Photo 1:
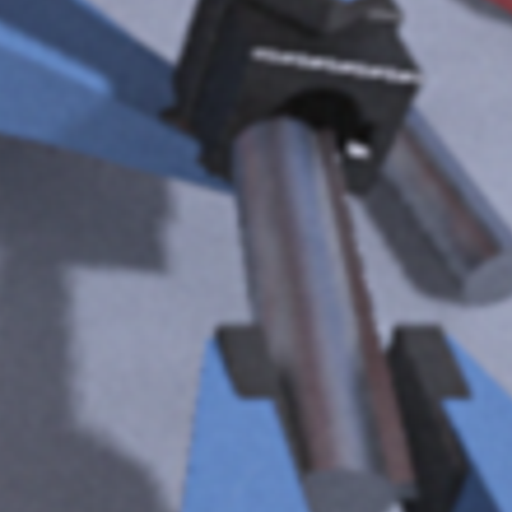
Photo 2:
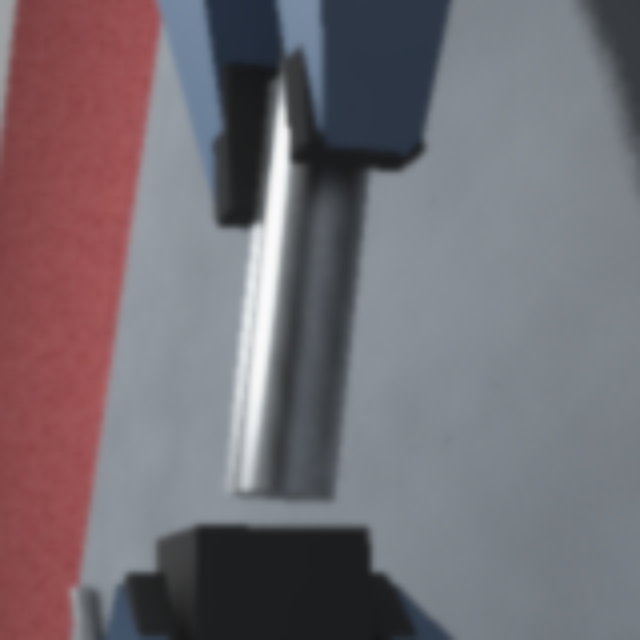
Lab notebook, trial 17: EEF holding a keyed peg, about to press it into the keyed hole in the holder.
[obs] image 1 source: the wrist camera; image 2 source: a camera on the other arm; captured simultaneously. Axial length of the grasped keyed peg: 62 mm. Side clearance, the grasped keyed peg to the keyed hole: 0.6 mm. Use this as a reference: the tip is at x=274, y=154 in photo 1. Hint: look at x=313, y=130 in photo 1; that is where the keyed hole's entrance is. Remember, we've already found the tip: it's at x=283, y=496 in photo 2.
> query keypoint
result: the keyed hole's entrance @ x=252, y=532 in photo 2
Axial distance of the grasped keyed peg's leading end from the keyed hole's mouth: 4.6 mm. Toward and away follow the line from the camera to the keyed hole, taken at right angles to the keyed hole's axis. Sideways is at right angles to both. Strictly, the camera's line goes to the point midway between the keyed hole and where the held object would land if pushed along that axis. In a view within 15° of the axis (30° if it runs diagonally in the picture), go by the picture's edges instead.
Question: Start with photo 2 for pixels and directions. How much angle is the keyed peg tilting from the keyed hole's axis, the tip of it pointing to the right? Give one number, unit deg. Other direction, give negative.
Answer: -7
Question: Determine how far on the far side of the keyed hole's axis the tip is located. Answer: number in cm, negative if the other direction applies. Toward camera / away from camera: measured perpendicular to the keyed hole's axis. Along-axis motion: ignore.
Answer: -0.6
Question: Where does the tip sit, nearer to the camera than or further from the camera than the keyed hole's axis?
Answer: nearer
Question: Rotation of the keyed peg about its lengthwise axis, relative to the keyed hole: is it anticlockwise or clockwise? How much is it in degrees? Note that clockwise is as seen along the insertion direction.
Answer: anticlockwise, 34 degrees
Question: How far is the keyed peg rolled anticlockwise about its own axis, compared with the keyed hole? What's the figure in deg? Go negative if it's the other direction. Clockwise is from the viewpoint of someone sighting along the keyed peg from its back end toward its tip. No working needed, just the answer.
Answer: 34
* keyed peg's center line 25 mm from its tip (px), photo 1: x=294, y=269
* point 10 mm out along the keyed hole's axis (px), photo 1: x=328, y=166
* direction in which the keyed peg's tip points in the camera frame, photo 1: [0.06, -0.73, 0.68]
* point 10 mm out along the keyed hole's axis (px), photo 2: x=250, y=465
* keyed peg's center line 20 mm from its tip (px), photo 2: x=298, y=356
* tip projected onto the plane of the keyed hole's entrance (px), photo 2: x=283, y=529
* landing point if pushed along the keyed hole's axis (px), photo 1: x=268, y=137
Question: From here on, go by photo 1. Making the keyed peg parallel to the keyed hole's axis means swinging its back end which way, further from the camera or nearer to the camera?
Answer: nearer
